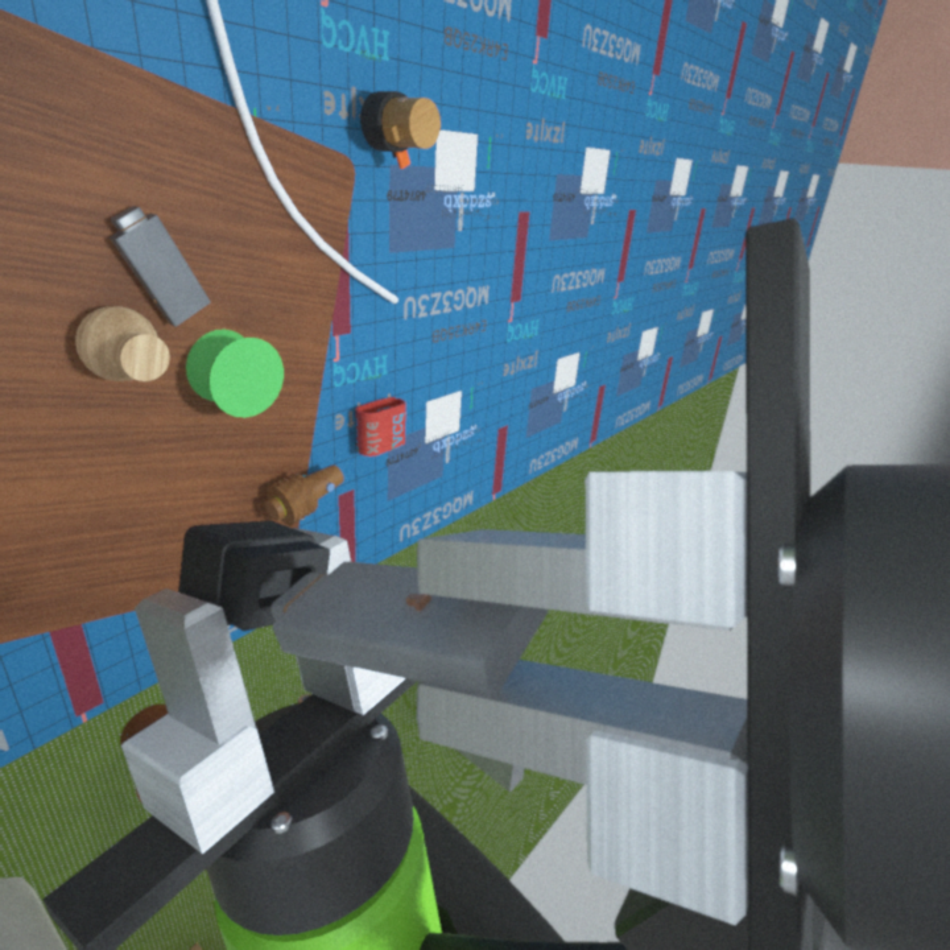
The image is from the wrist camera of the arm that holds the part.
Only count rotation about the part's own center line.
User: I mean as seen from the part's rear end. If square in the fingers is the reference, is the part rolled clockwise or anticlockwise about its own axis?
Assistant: anticlockwise
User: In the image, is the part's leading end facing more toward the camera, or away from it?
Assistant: away
